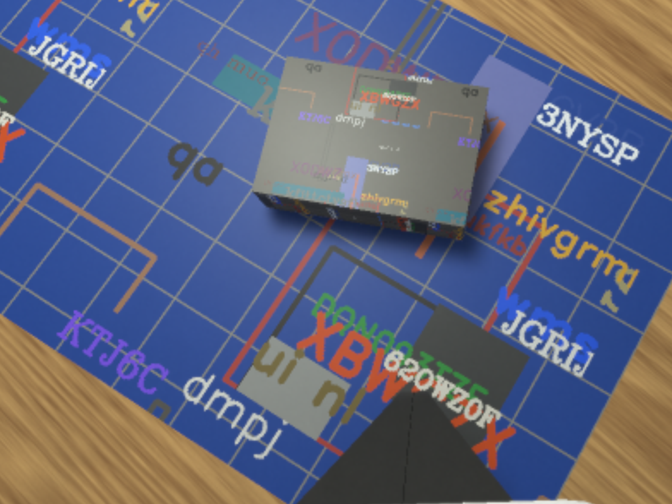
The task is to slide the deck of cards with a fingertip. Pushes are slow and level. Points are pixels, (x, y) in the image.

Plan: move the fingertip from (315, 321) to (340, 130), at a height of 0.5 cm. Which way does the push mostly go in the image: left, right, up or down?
up

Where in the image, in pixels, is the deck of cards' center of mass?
(375, 149)

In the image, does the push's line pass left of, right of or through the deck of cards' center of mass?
Left of it

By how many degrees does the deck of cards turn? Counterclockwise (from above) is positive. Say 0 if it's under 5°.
-31
